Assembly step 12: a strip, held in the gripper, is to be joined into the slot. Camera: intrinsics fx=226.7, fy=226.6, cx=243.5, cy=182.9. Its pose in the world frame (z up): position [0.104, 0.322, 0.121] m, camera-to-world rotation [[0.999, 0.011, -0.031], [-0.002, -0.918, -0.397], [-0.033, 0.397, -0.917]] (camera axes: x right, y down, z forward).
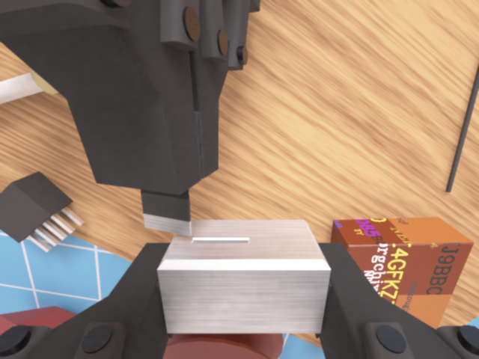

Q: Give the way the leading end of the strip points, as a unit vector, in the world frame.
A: [-0.02, -1.00, 0.10]
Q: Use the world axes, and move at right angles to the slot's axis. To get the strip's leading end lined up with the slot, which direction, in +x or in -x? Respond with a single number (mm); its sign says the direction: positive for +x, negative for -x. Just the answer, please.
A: 14
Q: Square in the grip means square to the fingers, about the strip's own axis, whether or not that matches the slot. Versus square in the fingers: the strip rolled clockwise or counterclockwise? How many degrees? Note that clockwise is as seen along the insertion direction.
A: 0°
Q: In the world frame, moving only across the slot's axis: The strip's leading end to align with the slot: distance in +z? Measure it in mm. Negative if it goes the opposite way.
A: 0
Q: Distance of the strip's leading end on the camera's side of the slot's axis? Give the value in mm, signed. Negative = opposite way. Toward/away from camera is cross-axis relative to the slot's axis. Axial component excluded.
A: -3
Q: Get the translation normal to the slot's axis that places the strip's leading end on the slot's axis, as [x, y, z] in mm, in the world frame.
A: [13.7, 0.0, -0.4]
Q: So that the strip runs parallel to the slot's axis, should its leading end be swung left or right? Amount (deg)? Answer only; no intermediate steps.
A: 2° right
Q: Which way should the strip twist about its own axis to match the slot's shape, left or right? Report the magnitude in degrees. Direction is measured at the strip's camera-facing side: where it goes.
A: 18° right
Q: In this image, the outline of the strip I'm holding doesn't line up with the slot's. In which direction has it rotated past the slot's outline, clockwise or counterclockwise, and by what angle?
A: Clockwise, 18°.
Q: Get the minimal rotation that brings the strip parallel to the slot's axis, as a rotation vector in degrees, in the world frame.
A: [2, 0, 1]
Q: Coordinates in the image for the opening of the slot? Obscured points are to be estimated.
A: [220, 240]
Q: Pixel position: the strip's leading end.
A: [167, 230]
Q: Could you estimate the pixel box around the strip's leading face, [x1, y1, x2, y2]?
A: [144, 225, 191, 236]
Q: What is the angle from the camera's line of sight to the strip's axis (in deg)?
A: 61
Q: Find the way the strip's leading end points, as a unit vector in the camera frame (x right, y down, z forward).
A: [-0.02, 0.95, 0.31]
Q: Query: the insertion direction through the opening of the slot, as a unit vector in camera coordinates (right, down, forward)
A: [0.00, 0.94, 0.34]
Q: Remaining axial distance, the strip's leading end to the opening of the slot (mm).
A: 3 mm
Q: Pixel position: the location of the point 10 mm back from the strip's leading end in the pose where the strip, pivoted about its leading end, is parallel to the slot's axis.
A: [163, 195]
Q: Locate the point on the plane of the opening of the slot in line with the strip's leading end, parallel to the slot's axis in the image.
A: [169, 240]
